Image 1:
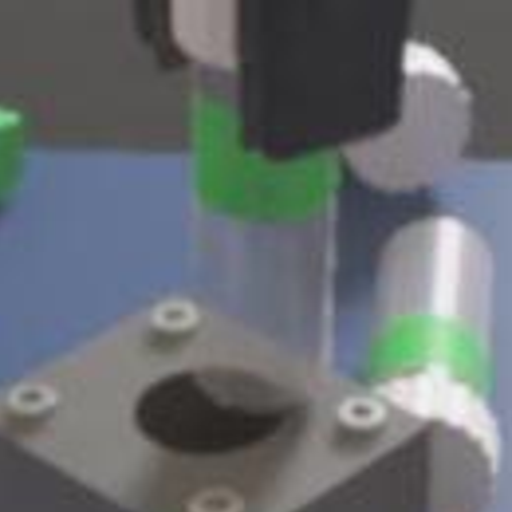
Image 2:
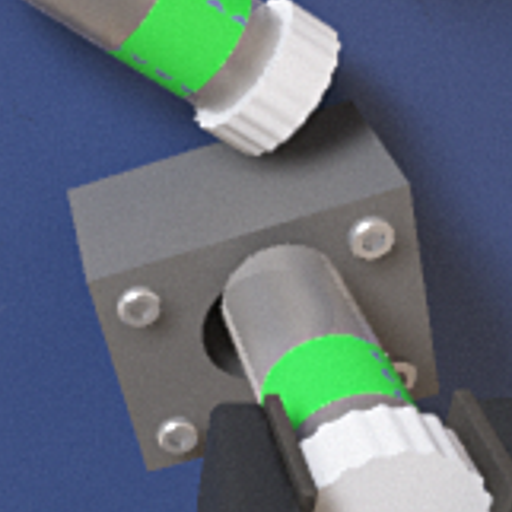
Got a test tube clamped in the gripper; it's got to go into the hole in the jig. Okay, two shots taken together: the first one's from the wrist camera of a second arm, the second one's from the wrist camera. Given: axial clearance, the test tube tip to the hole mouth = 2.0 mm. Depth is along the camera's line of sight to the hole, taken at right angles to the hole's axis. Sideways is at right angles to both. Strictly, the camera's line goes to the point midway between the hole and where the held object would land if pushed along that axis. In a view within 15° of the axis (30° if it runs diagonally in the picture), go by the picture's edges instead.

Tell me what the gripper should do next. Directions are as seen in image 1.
Tilt the test tube's back end 2° to the left, pivoting on its leading end. Shift the test tube 6 mm to the left and 3 mm nearer to the camera. Then slide it straight in.
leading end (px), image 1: (260, 378)
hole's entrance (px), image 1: (209, 410)
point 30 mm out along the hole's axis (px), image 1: (198, 161)
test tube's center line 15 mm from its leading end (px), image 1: (262, 257)
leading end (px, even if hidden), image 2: (278, 292)
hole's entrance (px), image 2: (267, 327)
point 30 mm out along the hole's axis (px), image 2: (326, 469)
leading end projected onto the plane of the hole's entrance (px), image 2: (275, 284)
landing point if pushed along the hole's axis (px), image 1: (261, 394)
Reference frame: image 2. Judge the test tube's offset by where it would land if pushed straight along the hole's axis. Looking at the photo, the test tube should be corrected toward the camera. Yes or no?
No
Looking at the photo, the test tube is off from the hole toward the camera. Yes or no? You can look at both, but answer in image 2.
Yes
